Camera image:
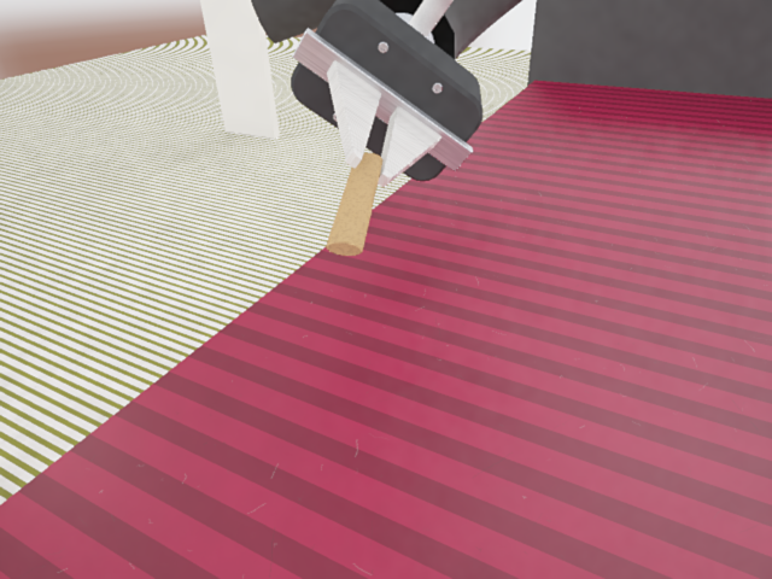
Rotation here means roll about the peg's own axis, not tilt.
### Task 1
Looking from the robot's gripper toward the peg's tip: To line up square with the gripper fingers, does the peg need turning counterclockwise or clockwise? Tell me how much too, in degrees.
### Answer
Counterclockwise, 30 degrees
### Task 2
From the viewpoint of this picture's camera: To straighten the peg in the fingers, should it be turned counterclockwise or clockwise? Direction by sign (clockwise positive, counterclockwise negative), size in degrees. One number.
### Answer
+30
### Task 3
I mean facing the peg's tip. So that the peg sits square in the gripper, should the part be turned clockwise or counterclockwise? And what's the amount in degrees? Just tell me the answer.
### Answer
Clockwise, 30 degrees
